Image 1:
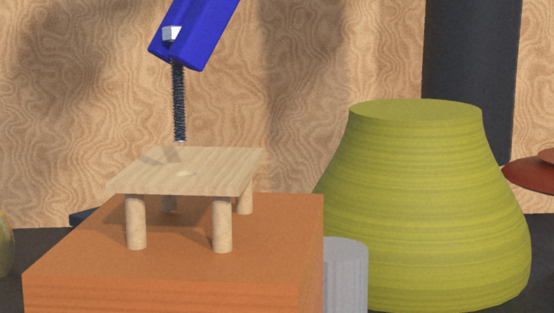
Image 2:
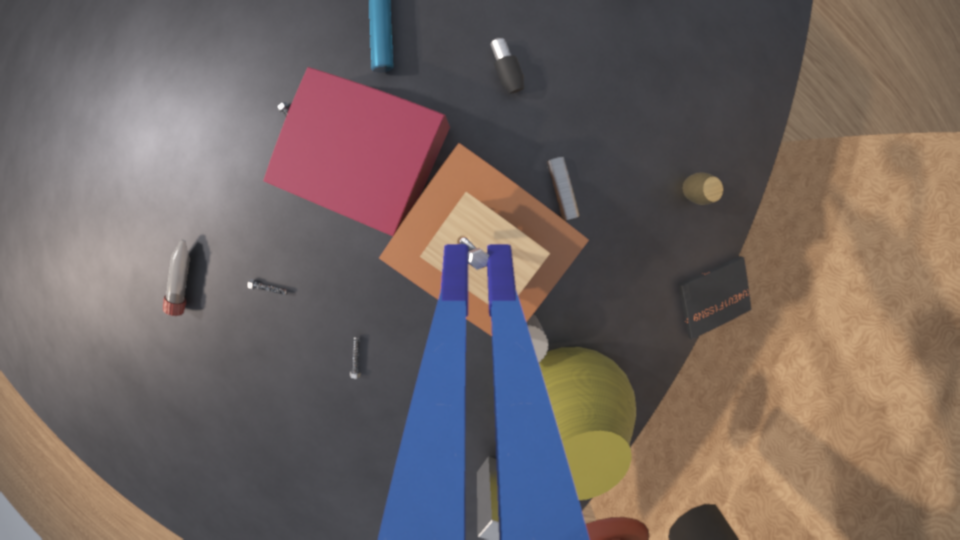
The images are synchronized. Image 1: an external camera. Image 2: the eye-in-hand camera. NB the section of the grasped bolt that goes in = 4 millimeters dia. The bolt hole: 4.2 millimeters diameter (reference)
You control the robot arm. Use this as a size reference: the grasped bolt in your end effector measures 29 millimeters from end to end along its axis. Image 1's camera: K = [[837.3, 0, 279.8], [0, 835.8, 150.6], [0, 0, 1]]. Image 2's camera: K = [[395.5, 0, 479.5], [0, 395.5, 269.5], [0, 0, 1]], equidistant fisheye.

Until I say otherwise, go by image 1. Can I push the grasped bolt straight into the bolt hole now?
Not yet. Swing the grasped bolt's rear end 12° nearer to the camera, pivoting on its tip. Shift the grasped bolt 1.0 mm to the right. Then slide it straight in.
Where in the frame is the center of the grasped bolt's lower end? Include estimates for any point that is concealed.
(180, 142)
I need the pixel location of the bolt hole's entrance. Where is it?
(185, 173)
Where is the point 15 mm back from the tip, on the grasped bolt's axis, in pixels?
(178, 83)
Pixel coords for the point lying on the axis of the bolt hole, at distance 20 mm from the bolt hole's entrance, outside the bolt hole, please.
(182, 97)
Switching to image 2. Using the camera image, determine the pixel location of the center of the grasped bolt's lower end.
(464, 242)
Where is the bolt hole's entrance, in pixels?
(464, 241)
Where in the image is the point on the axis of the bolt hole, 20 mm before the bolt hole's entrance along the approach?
(462, 248)
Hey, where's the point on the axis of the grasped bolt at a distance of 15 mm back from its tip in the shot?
(471, 250)
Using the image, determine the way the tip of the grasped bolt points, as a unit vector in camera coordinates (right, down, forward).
[-0.20, -0.27, 0.94]
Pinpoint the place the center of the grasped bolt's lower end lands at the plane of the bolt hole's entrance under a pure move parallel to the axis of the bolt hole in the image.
(465, 239)
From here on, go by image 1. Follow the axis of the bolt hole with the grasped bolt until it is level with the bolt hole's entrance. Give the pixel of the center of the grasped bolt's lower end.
(181, 174)
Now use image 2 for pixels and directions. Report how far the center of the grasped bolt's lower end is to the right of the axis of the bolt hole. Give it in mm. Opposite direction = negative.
0.4
